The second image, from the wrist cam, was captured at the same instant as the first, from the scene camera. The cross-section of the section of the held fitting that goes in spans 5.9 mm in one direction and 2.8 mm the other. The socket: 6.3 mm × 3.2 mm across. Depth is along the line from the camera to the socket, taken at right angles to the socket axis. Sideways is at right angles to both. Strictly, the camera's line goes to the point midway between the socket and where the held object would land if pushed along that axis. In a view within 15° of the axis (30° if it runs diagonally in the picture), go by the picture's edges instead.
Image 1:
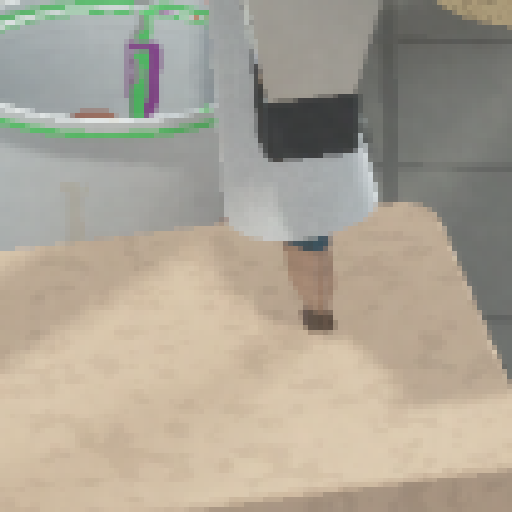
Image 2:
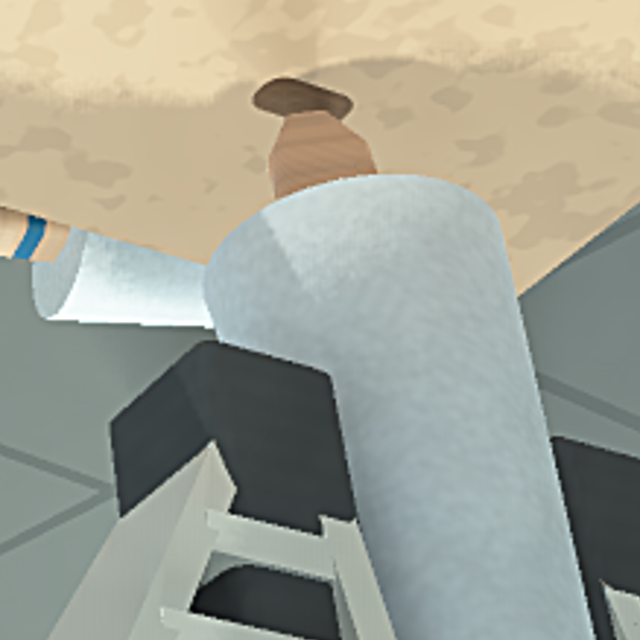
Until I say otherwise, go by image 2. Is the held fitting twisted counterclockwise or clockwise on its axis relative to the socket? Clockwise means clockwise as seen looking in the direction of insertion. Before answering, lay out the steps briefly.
Across its tip, its midline runs from (284,121) to (328,116)
Matched to the socket, that would run from (288,113) to (324,124)
So it's rolled about 32° counterclockwise
Answer: counterclockwise

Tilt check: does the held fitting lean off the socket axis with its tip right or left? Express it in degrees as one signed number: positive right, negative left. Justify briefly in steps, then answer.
Tip at (306,119)
30 mm back along its center line: (429,525)
If it were straight, that would be at (392,551)
The difference has a component of 40.4 px right
At about 20.1 px/mm, that's 40.4 / 20.1 = 2.0 mm
Its rear end leans asin(2.0 / 30) = 4° that way, so its tip points left
Answer: -4

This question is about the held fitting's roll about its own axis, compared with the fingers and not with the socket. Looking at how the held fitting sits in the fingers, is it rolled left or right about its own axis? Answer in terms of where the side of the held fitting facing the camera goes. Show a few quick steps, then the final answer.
Across its tip, its midline runs from (284,121) to (328,116)
Square in the fingers, that would run from (288,113) to (324,124)
So it's rolled about 32° left
Answer: left

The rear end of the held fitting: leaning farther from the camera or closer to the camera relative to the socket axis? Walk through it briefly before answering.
If it were straight, the held fitting would be seen about 51° from end-on
It's seen about 47° from end-on
Its rear end leans 51 - 47 = 4° closer to the camera, so its tip points farther from the camera
Answer: closer

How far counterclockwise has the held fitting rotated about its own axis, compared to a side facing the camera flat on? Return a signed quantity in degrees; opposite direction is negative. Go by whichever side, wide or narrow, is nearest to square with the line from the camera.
-15
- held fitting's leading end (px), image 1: (317,307)
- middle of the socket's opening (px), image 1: (318,318)
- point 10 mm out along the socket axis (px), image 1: (313,233)
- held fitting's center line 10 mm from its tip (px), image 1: (303,222)
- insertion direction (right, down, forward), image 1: [0.09, 0.80, 0.59]
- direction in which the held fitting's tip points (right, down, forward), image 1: [0.18, 0.79, 0.59]
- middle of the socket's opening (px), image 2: (302,102)
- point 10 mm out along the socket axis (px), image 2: (328,232)
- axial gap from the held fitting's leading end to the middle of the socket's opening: 1.3 mm
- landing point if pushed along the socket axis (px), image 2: (303,102)
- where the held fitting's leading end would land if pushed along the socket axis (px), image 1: (318,318)
